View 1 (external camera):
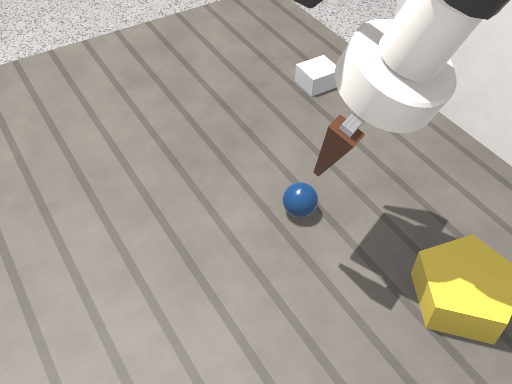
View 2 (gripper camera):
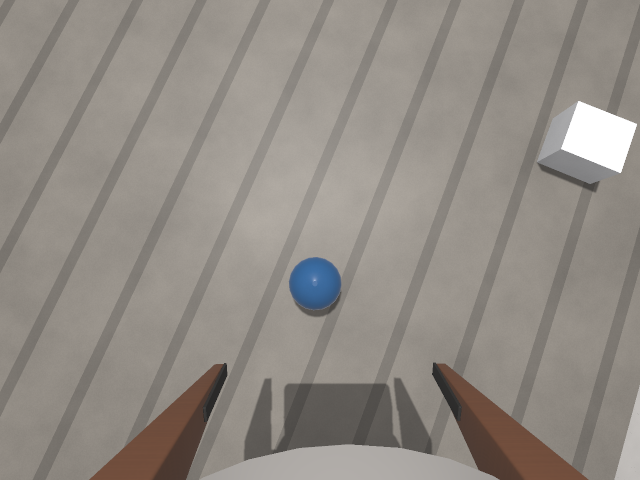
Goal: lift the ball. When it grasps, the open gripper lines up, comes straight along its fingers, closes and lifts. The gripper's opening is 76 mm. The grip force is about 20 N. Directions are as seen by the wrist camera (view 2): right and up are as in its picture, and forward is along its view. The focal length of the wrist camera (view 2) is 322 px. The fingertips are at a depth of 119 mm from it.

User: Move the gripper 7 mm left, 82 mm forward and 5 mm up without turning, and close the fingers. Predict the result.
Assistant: It slips out as the fingers close.

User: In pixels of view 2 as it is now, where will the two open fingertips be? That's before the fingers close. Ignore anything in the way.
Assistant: [254, 308] and [375, 308]
